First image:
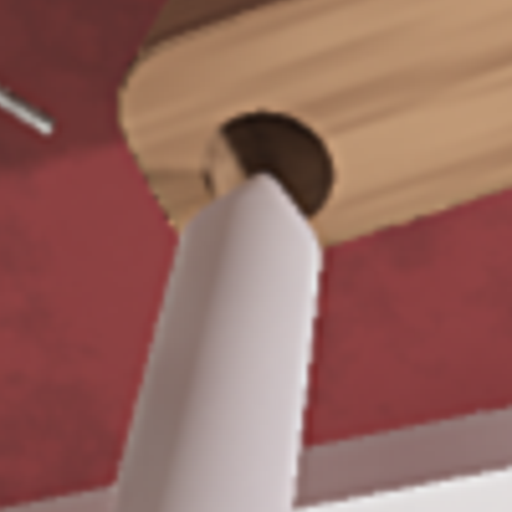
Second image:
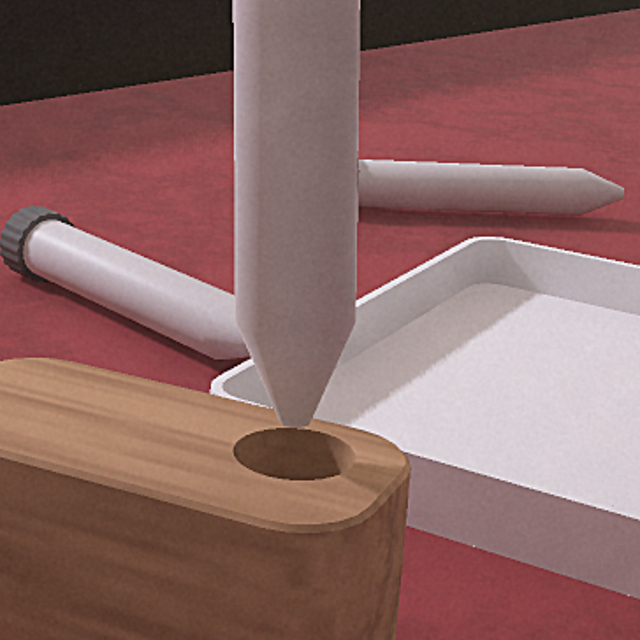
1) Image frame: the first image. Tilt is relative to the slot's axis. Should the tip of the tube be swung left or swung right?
It should be swung right.
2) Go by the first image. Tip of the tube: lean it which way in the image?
Right
